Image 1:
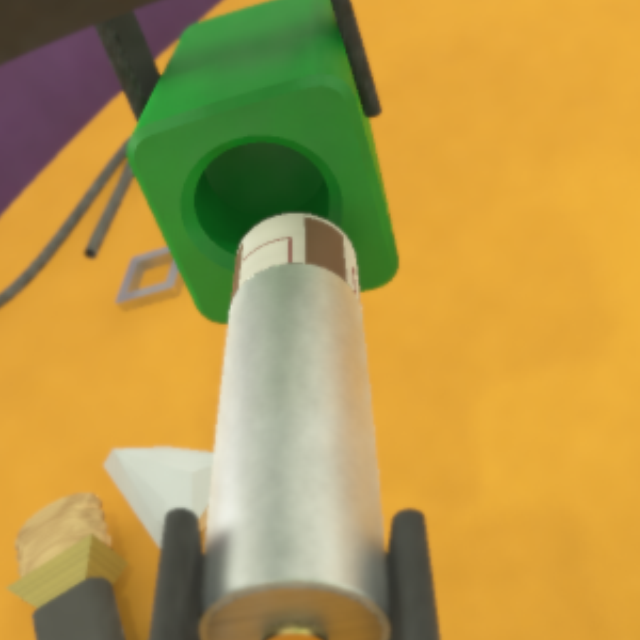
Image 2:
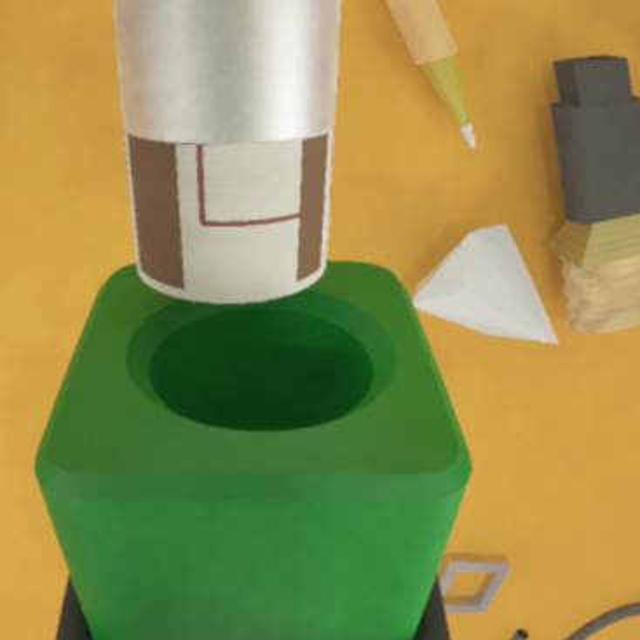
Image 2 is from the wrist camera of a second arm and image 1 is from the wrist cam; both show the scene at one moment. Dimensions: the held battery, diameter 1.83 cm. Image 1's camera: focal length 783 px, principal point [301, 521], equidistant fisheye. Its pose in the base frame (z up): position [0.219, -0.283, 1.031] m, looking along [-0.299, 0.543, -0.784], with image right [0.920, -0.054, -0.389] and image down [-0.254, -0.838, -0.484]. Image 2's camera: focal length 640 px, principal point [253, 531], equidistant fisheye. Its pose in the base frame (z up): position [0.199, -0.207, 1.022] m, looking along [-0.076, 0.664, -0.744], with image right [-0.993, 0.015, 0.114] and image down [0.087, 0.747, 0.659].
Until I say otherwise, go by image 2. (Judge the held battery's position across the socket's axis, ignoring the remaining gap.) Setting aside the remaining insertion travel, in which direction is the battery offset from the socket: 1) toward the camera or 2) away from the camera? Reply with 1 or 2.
2
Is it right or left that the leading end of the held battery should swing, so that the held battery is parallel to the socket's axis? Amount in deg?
0 deg
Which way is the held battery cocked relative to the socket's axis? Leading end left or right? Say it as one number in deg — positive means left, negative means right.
0
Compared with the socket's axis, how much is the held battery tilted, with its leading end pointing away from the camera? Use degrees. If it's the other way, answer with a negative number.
0
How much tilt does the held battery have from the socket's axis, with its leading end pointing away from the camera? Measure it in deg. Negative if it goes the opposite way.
0
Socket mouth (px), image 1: [261, 209]
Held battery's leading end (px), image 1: [295, 264]
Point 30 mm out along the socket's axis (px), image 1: [252, 322]
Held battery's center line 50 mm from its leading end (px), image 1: [295, 515]
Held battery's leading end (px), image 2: [231, 262]
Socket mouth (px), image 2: [261, 345]
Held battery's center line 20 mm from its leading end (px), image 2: [228, 61]
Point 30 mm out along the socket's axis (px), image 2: [263, 1]
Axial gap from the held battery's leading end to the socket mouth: 4.3 mm
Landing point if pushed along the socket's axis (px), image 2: [232, 300]
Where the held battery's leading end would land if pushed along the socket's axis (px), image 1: [295, 250]
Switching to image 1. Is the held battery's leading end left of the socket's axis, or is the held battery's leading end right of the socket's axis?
Right
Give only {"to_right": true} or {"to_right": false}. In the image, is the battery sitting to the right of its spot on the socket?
{"to_right": true}
